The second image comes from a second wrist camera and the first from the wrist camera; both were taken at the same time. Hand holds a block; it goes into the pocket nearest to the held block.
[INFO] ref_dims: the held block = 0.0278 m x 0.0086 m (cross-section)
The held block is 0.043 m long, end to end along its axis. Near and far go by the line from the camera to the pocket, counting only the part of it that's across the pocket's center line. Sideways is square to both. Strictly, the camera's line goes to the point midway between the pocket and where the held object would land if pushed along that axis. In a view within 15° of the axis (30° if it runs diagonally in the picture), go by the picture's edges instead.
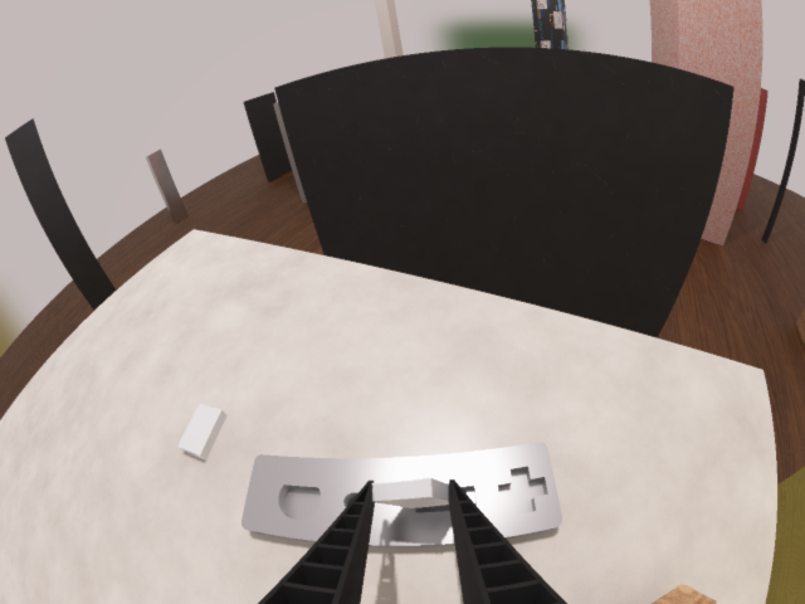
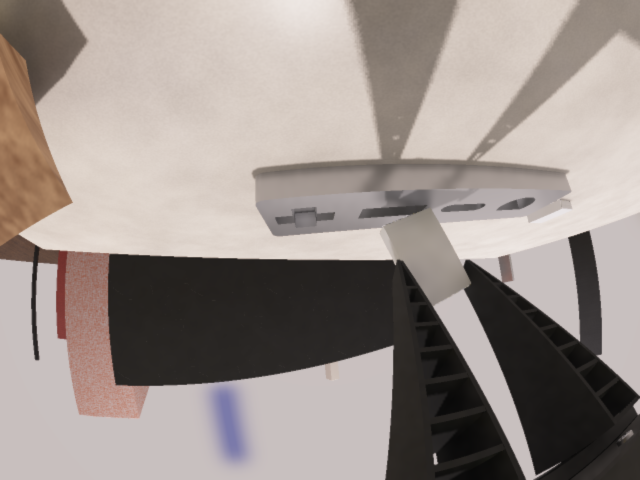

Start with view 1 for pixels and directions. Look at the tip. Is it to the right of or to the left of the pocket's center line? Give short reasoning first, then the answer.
Tip at (434, 498), pocket at (445, 499)
Gap along the axis ≈ 4.5 mm
Pushed straight in, it lands at (435, 500)
Its miss has a component of 10.5 px to the left
Scale that way ≈ 1.84 px/mm
Offset = 10.5 / 1.84 = 5.7 mm
Answer: Left

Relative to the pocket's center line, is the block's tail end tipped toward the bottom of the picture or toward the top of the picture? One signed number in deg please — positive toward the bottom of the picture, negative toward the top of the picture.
7

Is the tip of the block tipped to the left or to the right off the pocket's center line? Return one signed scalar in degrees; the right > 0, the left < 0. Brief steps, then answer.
Tip at (434, 498)
30 mm back along its center line: (412, 493)
If it were straight, that would be at (430, 483)
The difference has a component of 18.9 px to the left
At about 2.21 px/mm, that's 18.9 / 2.21 = 8.6 mm
Its tail end leans asin(8.6 / 30) = 17° that way, so its tip points to the right
Answer: 17
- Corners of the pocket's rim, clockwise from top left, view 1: (415, 489), (474, 485), (477, 508), (415, 512)
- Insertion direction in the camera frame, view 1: [0.14, 0.74, 0.65]
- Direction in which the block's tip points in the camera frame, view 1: [0.42, 0.59, 0.69]
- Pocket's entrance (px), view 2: (392, 211)
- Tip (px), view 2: (405, 219)
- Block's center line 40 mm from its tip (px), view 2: (443, 293)
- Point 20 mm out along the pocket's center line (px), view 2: (399, 251)
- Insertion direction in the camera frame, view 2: [-0.09, -0.97, 0.24]
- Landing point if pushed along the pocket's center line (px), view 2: (403, 211)

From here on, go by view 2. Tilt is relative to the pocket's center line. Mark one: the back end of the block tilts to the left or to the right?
right

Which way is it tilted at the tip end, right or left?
left

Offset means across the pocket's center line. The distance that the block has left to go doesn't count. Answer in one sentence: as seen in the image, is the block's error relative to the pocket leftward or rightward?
Its error is rightward.

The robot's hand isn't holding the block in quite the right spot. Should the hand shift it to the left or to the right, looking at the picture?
It should shift it to the left.
